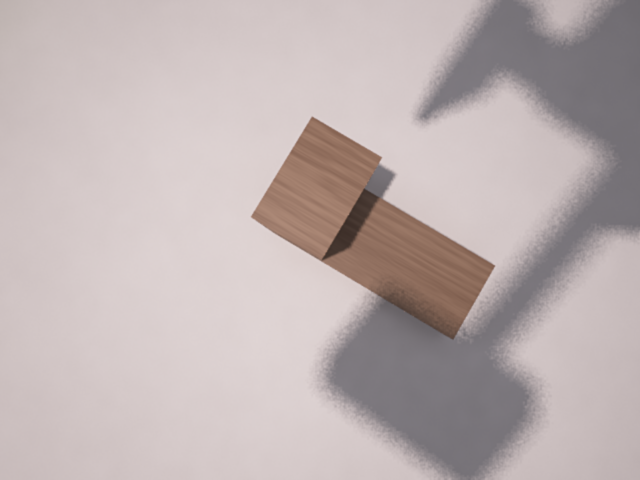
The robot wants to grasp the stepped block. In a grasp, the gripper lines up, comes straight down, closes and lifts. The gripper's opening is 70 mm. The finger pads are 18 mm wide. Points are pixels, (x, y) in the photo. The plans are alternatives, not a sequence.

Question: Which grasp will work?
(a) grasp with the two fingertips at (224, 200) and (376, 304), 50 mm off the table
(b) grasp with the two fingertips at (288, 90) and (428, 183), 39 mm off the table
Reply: (a)

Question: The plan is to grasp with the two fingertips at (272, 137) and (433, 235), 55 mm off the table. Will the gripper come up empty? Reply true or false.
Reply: false

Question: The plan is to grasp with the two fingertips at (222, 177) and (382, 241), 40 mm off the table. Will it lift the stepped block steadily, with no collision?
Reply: Yes.
